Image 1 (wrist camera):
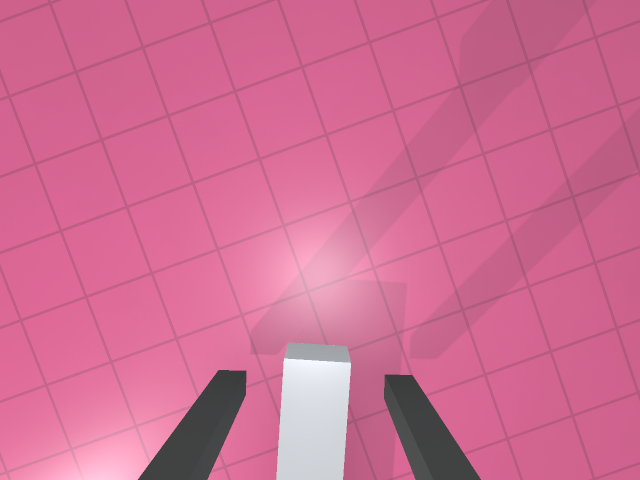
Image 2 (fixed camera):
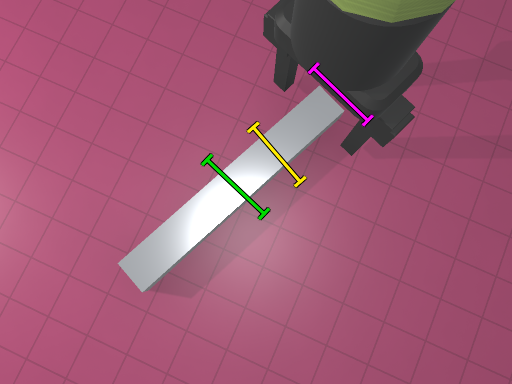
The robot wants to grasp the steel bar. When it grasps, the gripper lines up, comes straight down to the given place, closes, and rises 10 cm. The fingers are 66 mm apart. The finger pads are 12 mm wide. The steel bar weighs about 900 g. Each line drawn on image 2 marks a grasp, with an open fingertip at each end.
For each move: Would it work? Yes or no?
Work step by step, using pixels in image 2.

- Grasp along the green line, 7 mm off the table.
Open fingertips: (207, 159) and (264, 213)
Way in: clear.
The fingers overlap it by 11 mm from their tips.
Width at the pads: 30 mm
Once gripped, the pads press on it head-on.
Weight: about 900 g
Center of mass: (235, 186), 0 mm horizontally from the middle of where it's gripped
The pads can hold that.
Answer: Yes
